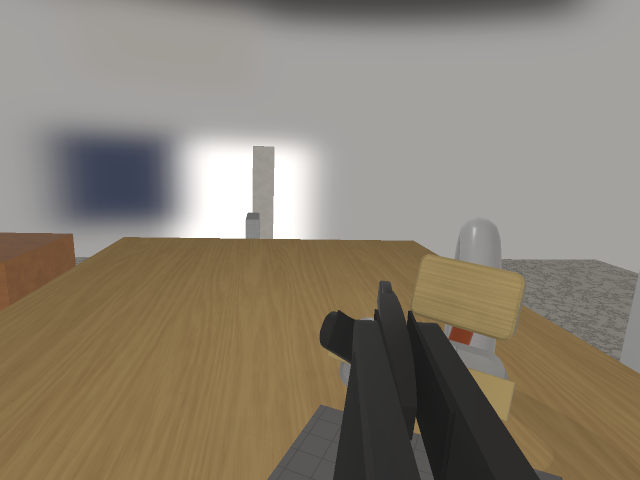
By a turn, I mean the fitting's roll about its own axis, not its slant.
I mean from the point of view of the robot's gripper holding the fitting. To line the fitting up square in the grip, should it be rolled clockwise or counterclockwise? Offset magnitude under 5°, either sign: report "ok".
ok
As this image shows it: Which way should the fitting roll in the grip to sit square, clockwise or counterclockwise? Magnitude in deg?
2° counterclockwise
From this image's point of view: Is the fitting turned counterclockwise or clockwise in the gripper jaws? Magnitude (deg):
2° clockwise
